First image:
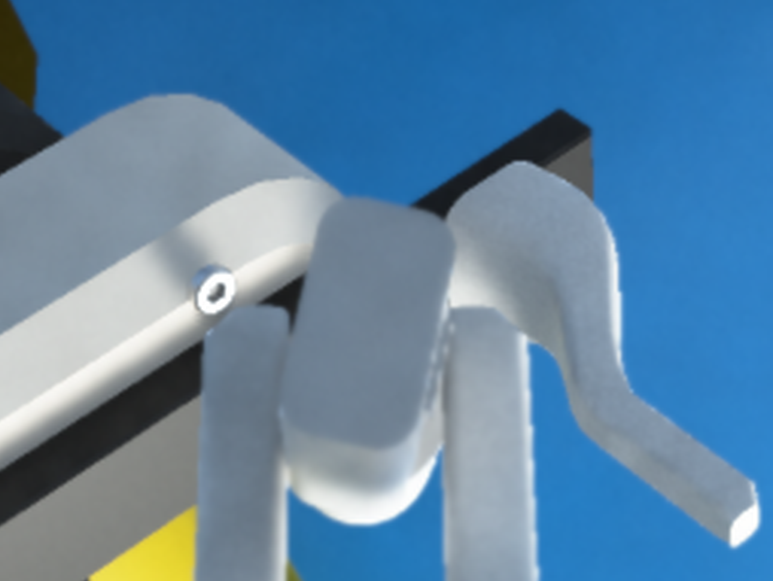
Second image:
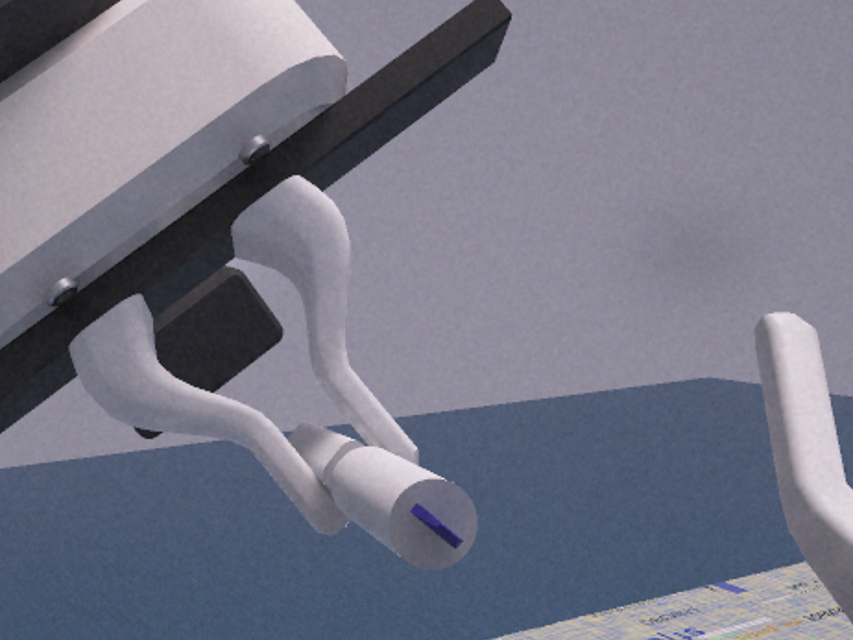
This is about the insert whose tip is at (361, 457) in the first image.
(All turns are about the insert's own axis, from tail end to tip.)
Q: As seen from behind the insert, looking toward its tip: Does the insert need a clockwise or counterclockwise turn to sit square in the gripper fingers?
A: Counterclockwise

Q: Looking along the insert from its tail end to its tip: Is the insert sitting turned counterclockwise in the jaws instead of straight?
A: No

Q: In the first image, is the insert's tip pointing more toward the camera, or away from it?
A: Away

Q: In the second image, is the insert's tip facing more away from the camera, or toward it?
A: Toward

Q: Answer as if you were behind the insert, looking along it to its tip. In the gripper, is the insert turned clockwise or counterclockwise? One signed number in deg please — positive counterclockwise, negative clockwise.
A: -12.8
